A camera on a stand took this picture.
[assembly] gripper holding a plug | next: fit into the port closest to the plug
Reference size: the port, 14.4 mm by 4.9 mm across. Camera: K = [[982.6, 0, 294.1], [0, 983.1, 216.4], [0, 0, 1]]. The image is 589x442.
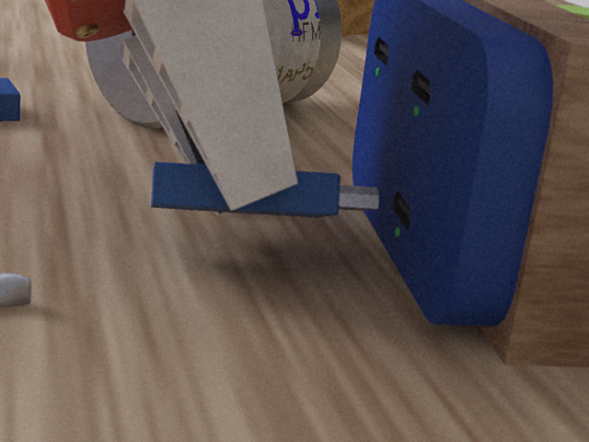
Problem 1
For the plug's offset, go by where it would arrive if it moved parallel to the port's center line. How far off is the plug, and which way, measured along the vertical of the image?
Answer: 1.8 mm toward the top
